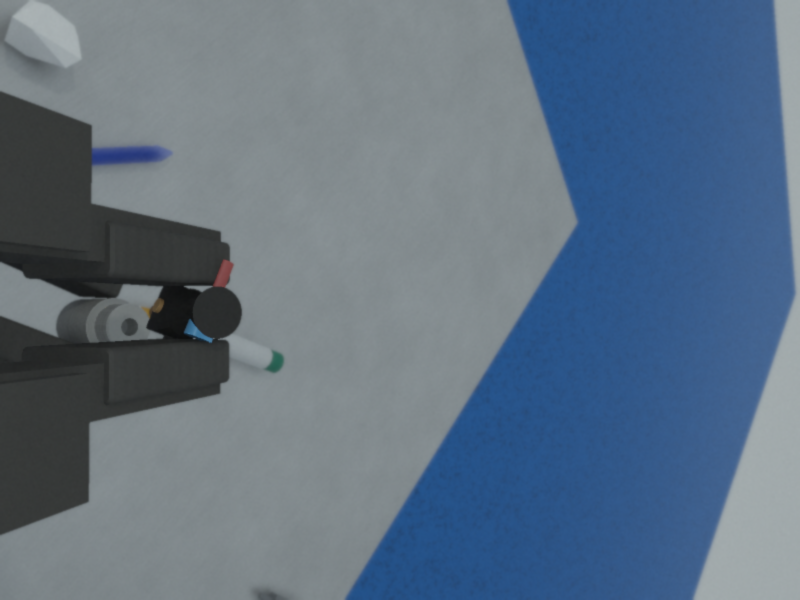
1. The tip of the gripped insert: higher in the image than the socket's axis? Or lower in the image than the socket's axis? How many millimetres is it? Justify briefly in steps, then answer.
Tip at (157,312), socket at (129,327)
Gap along the axis ≈ 17.0 mm
Pushed straight in, it lands at (119,312)
Its miss has a component of 14.3 px toward the top of the picture
Scale that way ≈ 4.05 px/mm
Offset = 14.3 / 4.05 = 3.5 mm
Answer: Higher, 3.5 mm
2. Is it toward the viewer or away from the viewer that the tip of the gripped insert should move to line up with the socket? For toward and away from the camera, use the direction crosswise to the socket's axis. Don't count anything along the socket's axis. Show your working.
Tip at (157,312), socket at (129,327)
Gap along the axis ≈ 17.0 mm
Pushed straight in, it lands at (119,312)
Its miss has a component of 10.5 px toward the viewer
Scale that way ≈ 3.88 px/mm
Offset = 10.5 / 3.88 = 2.7 mm
Answer: Away
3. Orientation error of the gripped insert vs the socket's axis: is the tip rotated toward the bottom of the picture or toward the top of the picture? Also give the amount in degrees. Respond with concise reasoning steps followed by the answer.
Tip at (157,312)
30 mm back along its center line: (216,312)
If it were straight, that would be at (238,312)
The difference has a component of 0.5 px toward the bottom of the picture
At about 5.07 px/mm, that's 0.5 / 5.07 = 0.1 mm
Its back end leans asin(0.1 / 30) = 0° that way
Answer: 0°
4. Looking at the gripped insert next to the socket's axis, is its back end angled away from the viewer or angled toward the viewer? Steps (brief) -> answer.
If it were straight, the gripped insert would be seen about 30° from end-on
It's seen about 21° from end-on
Its back end leans 30 - 21 = 9° toward the viewer, so its tip points away from the viewer
Answer: Toward
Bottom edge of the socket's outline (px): (129,335)
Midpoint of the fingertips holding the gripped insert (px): (192,312)
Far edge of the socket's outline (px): (138,327)
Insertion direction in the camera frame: [-0.78, 0.01, 0.63]
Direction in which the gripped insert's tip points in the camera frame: [-0.66, 0.01, 0.75]
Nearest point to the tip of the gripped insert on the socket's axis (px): (167,328)
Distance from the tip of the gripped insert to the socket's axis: 4.4 mm
